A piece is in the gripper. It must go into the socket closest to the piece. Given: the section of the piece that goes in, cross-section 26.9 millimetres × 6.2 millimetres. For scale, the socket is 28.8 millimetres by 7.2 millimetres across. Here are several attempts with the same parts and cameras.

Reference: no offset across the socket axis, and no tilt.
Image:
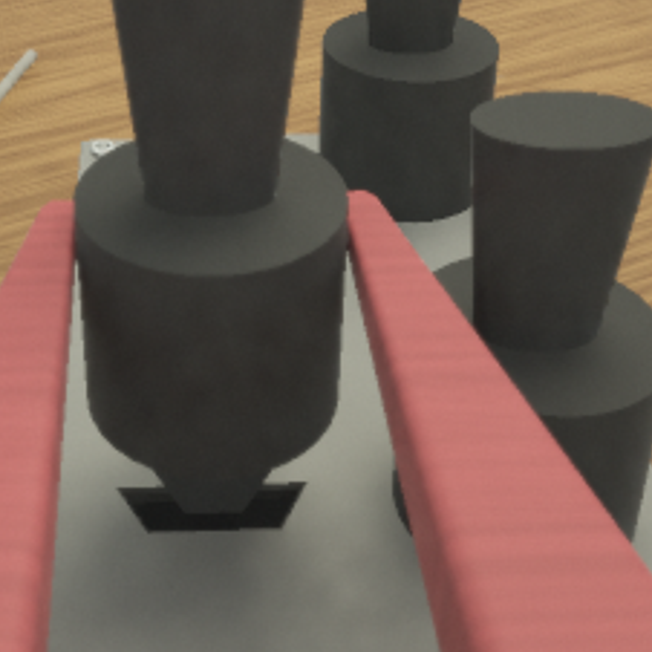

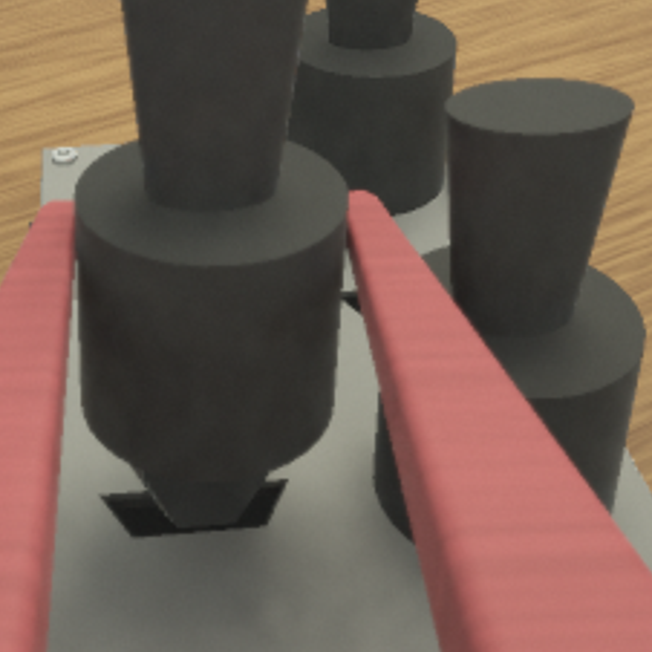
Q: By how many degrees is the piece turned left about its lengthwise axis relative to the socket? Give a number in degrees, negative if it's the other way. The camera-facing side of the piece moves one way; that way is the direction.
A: -1
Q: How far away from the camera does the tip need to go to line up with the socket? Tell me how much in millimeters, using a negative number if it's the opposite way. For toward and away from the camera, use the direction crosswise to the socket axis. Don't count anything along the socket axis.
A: 2

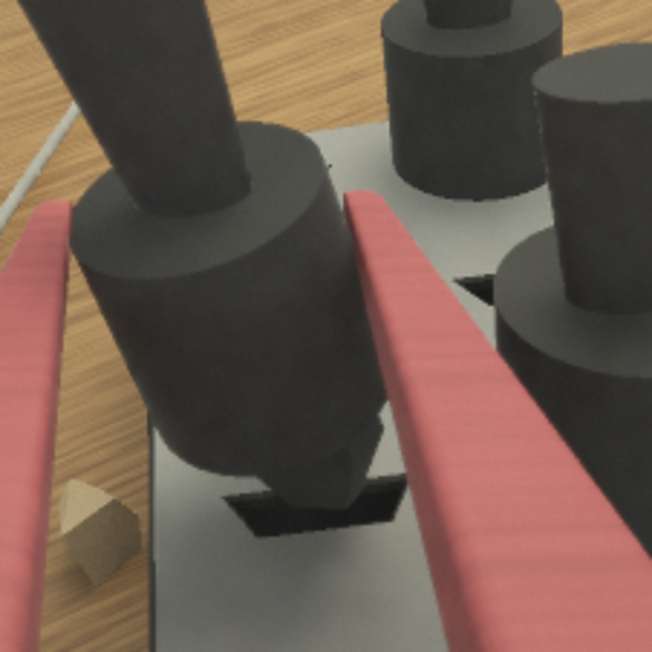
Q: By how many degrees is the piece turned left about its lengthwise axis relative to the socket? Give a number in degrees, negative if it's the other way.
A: 21
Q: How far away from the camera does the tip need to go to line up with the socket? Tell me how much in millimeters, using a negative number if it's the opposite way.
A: 0

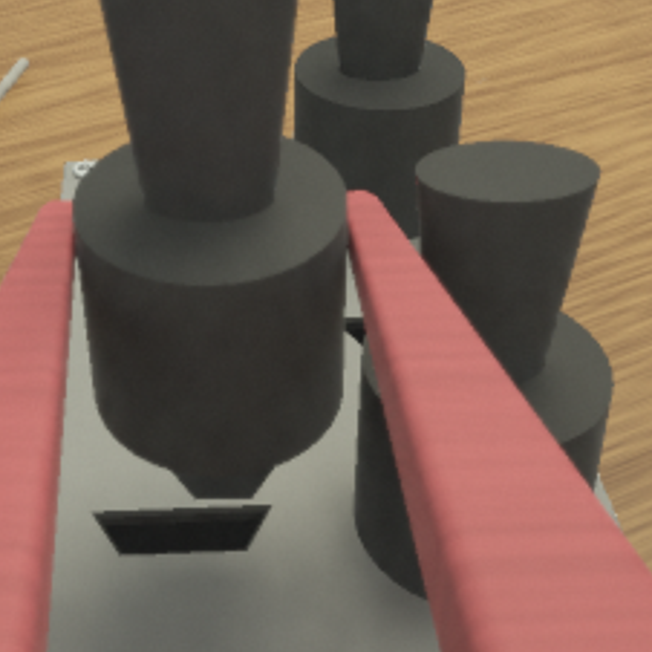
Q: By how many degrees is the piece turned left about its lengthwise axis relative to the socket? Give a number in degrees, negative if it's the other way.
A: 3
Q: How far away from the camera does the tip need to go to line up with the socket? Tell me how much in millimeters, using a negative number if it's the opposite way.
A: 2
